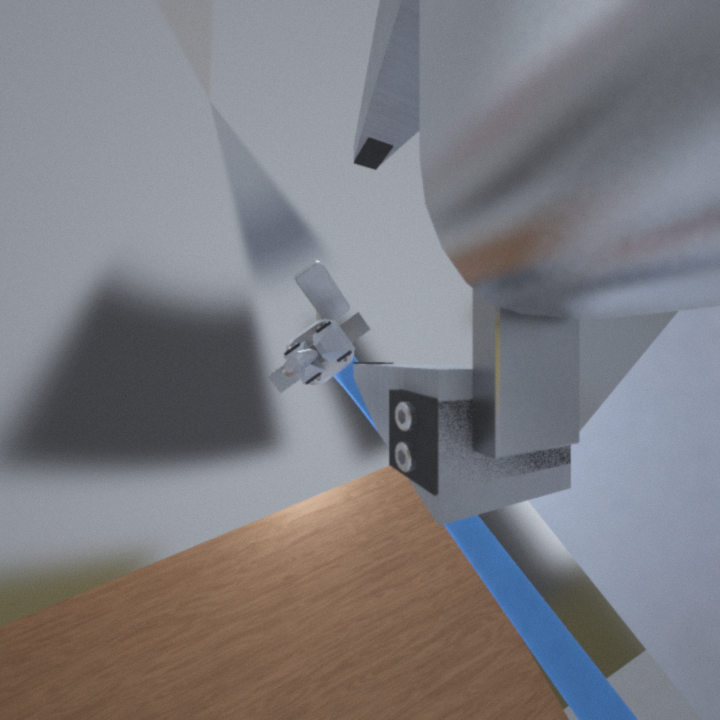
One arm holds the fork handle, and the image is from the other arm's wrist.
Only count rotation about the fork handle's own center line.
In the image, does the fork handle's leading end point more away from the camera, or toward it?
toward
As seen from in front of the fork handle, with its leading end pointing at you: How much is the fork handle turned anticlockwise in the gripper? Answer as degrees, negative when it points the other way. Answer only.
17
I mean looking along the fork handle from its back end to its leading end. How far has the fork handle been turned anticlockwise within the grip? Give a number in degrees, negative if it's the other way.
-17
